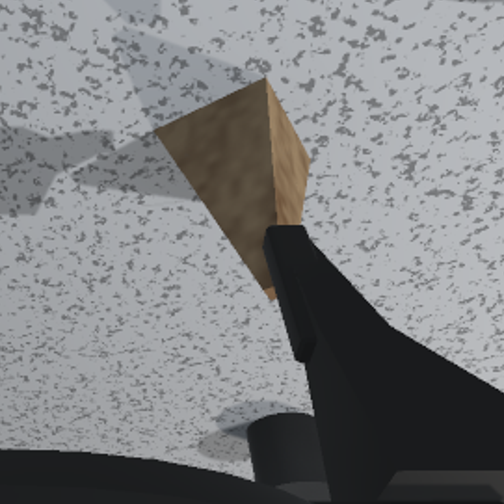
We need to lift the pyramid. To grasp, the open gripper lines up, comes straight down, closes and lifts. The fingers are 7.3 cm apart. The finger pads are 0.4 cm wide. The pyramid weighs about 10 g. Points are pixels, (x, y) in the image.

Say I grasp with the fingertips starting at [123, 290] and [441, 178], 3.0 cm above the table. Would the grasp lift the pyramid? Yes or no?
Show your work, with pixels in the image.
Way in: clear.
The fingers overlap it by 1.4 cm from their tips.
Width at the pads: 1.1 cm
Once gripped, the pads press on it about 15° from head-on.
Weight: about 10 g
Center of mass: [243, 178], 0.3 cm horizontally from the middle of where it's gripped
The pads can hold that.
Answer: Yes
